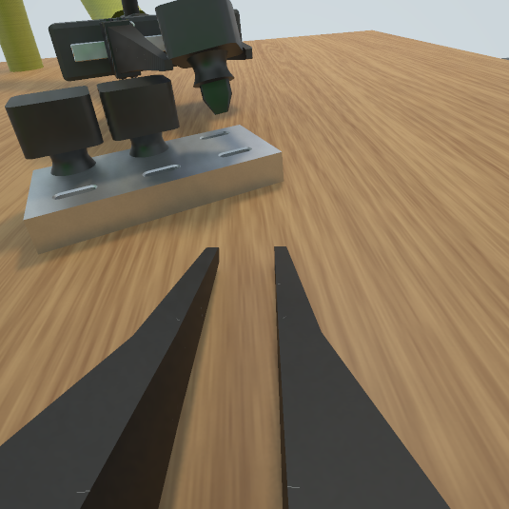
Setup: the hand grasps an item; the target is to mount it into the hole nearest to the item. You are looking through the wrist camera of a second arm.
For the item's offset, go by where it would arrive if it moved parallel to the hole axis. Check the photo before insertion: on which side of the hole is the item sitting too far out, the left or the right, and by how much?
The left, 4.3 mm
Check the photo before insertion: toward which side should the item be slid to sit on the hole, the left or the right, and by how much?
The right, 4.3 mm
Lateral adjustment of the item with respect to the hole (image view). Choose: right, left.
Right
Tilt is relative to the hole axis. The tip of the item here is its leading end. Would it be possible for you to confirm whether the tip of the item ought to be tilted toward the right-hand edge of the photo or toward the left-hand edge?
It ought to be tilted toward the left-hand edge.
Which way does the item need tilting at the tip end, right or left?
Left
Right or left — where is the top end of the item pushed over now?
It is pushed over to the left.
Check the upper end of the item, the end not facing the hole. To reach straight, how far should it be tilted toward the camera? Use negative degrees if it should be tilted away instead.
20.6°
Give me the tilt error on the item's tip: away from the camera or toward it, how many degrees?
Toward the camera, 20.6°
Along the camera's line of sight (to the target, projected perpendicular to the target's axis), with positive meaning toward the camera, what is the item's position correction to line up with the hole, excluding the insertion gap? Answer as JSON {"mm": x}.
{"mm": 4.4}
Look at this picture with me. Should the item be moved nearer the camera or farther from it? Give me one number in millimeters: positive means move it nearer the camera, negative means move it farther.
+4.4 mm
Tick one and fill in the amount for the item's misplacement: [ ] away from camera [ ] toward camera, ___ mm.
Away from camera, 4.4 mm
